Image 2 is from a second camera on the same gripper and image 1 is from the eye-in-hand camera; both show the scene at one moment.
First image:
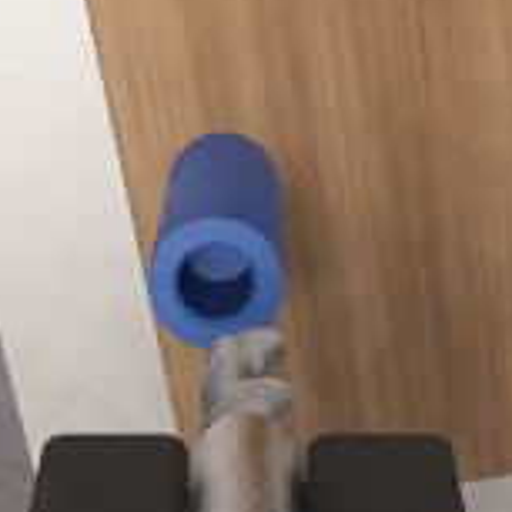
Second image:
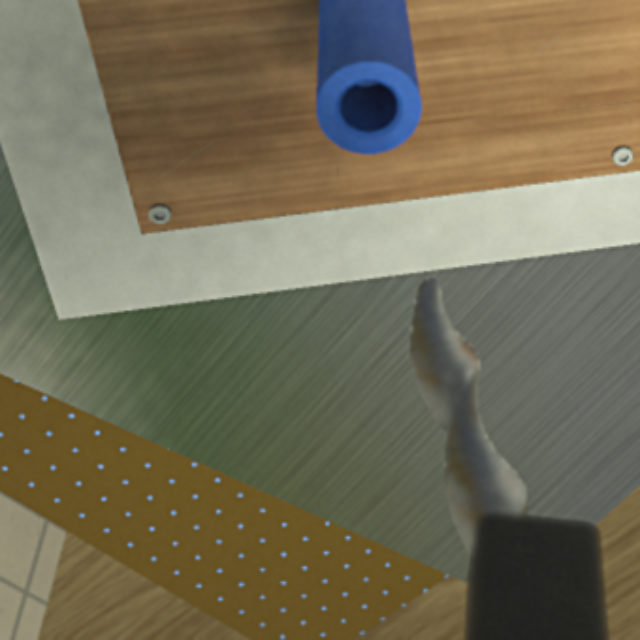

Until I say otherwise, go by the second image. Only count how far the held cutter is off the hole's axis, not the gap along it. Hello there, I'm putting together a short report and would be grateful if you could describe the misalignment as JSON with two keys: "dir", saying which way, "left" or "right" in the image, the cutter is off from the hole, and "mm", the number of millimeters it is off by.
{"dir": "right", "mm": 5.7}

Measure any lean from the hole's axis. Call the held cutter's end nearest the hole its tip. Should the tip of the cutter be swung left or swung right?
It should be swung right.

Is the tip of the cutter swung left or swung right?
It's swung left.

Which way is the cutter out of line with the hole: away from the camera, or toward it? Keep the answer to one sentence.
It is out of line away from the camera.

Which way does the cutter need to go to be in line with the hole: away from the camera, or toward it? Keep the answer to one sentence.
It needs to go toward the camera.

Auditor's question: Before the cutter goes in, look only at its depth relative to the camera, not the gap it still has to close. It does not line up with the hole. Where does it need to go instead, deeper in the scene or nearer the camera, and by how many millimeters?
Nearer the camera, 5.1 mm
